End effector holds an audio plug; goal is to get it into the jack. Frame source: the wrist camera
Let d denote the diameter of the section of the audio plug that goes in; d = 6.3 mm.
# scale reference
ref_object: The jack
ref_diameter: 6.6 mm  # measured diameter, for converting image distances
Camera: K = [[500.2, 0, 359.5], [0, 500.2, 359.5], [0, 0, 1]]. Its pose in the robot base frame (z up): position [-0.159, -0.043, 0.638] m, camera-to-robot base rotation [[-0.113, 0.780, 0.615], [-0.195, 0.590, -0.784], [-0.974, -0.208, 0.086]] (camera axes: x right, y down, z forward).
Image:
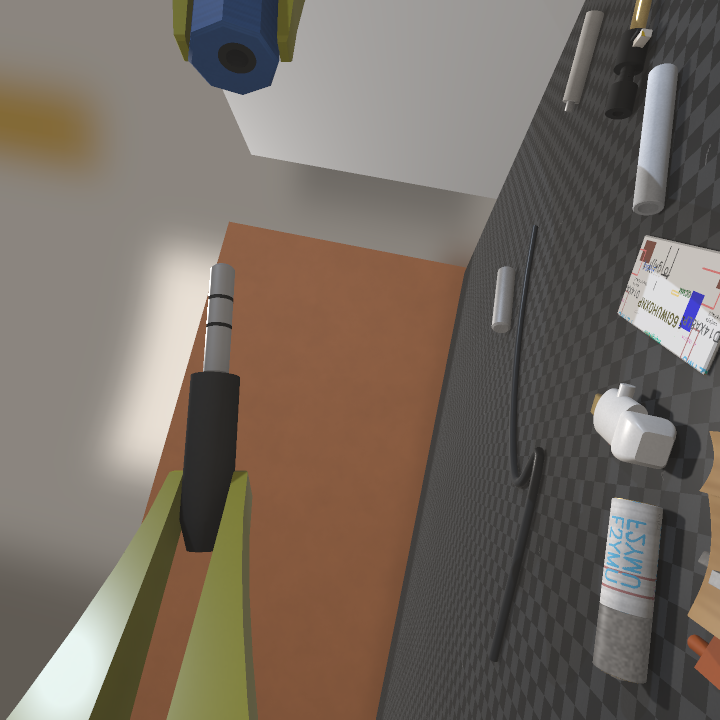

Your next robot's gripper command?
It's lined up and straight, so slide it straight in.
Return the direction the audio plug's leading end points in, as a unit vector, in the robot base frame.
[-0.61, -0.76, 0.22]
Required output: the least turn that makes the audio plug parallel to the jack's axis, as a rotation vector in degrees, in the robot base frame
[0, 0, 0]
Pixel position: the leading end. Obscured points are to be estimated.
(223, 266)
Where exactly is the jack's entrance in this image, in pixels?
(237, 58)
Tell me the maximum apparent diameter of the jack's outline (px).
23
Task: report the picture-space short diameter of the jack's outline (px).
17
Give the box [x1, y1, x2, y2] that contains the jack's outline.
[225, 49, 248, 67]
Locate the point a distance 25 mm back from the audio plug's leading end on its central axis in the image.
(217, 357)
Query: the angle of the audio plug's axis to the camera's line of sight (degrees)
66.6
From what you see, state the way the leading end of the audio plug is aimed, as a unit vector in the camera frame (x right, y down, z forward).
[0.00, -0.97, 0.24]
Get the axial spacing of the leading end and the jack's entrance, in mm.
67.0
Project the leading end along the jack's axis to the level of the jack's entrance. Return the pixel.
(237, 58)
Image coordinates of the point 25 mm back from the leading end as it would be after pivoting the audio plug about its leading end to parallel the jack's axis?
(217, 357)
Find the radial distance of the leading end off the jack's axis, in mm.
0.0
